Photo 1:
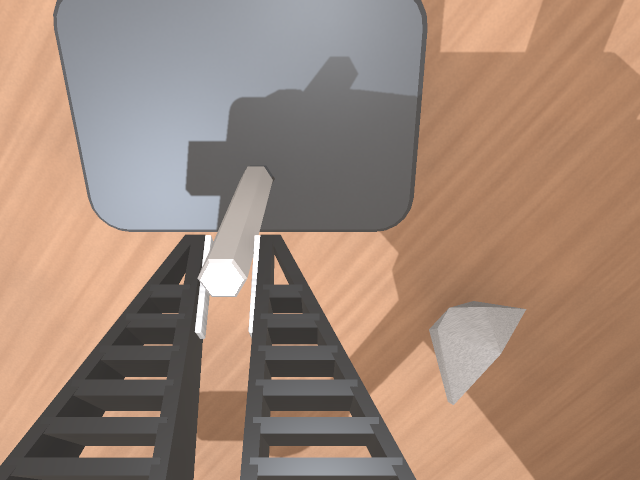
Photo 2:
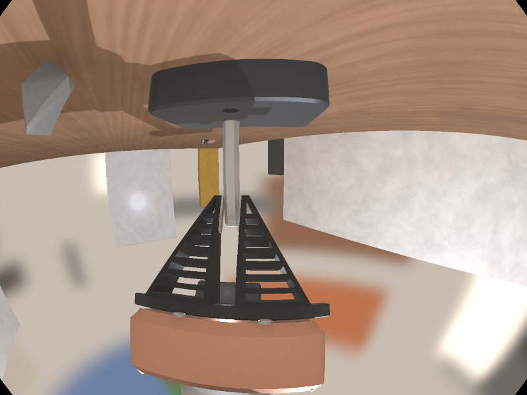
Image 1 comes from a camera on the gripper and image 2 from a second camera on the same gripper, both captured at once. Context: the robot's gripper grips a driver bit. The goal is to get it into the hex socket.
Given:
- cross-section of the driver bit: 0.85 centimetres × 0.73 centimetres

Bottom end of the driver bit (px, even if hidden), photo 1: x=256, y=179
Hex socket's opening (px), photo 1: x=258, y=178
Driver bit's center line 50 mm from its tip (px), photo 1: x=225, y=268
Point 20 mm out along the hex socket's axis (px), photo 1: x=250, y=206
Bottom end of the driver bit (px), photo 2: x=231, y=120
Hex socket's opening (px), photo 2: x=230, y=110
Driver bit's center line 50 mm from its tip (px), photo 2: x=232, y=216
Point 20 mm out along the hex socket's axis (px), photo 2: x=230, y=149
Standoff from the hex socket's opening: 5.1 mm
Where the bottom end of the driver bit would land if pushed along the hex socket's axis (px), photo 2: x=231, y=111
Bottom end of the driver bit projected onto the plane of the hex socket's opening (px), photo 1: x=258, y=173
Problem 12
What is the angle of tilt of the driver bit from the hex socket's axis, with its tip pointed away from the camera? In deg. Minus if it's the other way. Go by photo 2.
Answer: -1
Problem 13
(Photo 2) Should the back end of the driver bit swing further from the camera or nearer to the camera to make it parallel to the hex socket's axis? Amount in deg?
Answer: Nearer, 1°
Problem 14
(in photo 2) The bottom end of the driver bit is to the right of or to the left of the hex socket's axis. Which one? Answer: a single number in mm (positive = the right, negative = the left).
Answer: 0.2
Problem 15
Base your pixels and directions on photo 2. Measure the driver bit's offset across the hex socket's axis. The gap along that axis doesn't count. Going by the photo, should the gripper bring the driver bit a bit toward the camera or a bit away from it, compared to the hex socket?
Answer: A bit toward the camera, 1.6 mm.
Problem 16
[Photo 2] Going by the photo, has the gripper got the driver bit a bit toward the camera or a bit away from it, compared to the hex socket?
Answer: A bit away from the camera, 1.6 mm.
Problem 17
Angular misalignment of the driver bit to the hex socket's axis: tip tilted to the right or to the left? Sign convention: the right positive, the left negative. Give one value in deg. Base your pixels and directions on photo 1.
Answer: 0
